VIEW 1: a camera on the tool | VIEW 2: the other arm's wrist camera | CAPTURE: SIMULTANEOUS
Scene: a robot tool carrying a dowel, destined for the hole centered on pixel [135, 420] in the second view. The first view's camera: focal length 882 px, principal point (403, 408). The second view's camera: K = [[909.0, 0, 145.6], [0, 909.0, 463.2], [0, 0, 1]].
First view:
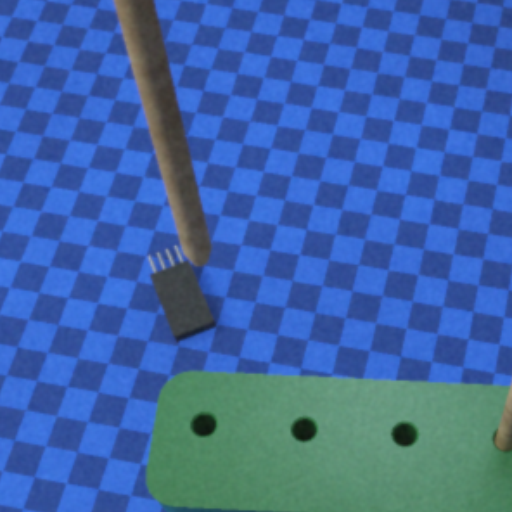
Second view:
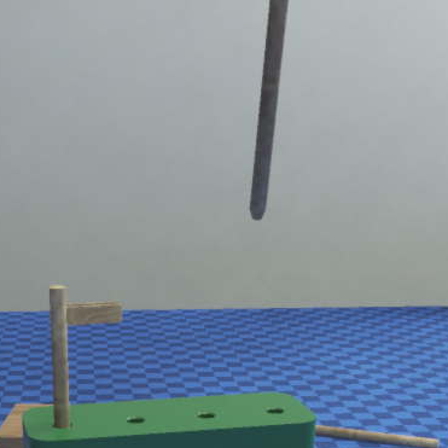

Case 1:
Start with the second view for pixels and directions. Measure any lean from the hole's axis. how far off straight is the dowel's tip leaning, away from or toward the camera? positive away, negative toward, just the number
+11°
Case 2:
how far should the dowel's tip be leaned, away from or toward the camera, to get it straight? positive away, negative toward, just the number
-11°
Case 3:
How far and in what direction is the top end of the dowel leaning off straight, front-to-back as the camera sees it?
11° toward the camera
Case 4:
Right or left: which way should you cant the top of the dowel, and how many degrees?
Left, 2 degrees
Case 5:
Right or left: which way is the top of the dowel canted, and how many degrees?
Right, 2 degrees
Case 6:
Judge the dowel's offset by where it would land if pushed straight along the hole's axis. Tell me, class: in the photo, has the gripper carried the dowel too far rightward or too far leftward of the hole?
It has carried it too far rightward.
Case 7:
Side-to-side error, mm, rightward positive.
32 mm
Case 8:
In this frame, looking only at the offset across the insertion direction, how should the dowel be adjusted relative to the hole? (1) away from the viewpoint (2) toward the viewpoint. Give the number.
2
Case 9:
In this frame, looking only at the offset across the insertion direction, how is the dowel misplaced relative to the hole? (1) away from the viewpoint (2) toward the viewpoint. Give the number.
1
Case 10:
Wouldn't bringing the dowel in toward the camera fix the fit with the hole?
Yes
